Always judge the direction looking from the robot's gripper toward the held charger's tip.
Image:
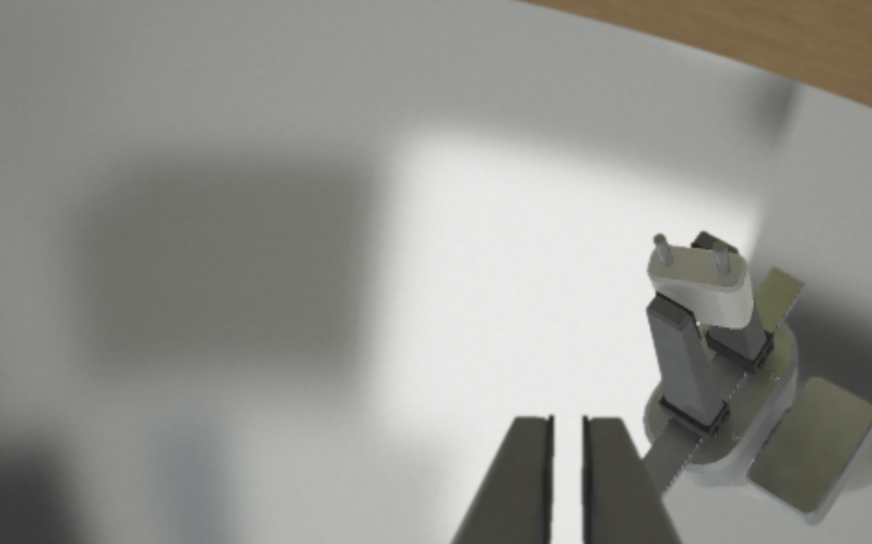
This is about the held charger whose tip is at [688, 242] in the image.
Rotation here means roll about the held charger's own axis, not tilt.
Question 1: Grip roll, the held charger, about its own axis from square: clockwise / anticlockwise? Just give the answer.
Clockwise
